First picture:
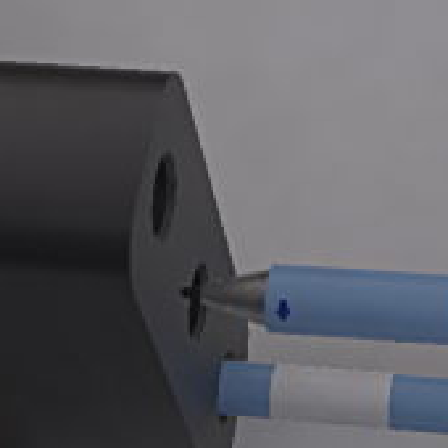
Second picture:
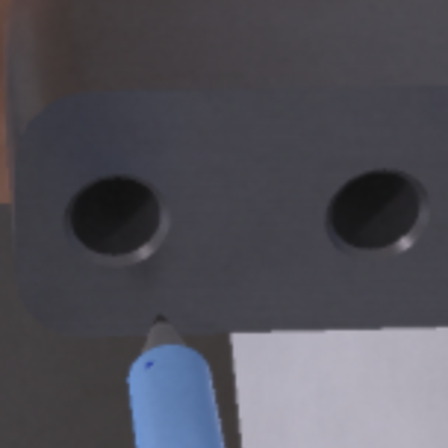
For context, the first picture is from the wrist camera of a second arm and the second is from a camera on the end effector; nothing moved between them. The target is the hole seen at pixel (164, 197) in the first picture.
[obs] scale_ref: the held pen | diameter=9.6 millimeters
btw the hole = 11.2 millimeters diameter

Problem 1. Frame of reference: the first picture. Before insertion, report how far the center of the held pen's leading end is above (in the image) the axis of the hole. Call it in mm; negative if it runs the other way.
-12.9
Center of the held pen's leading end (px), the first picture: (180, 292)
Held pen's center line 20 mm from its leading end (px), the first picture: (321, 301)
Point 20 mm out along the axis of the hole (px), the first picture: (303, 208)
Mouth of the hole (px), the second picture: (116, 221)
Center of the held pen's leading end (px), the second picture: (159, 317)
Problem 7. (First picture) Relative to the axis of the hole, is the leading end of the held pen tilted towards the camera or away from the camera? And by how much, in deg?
1° away
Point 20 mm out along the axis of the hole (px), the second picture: (132, 311)
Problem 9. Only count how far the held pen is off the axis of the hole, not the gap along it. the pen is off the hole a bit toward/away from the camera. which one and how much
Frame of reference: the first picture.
toward, 0.8 mm
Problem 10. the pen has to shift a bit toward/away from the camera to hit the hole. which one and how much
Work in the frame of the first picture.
away, 0.8 mm
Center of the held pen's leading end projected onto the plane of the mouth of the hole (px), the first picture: (154, 290)
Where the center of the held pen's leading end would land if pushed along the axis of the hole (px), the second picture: (156, 300)
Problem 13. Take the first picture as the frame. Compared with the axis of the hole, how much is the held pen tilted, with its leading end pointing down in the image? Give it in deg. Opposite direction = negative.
1
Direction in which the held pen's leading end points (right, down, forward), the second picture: [-0.04, -0.55, 0.83]
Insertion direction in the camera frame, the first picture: [-0.99, -0.06, 0.10]
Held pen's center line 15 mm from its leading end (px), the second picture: (170, 388)
